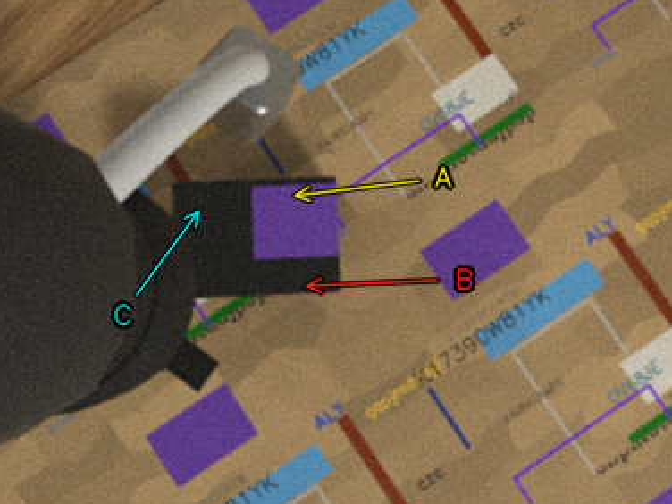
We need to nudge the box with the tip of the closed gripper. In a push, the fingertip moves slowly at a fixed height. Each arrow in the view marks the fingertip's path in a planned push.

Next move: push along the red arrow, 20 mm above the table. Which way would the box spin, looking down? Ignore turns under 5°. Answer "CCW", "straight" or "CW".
CW
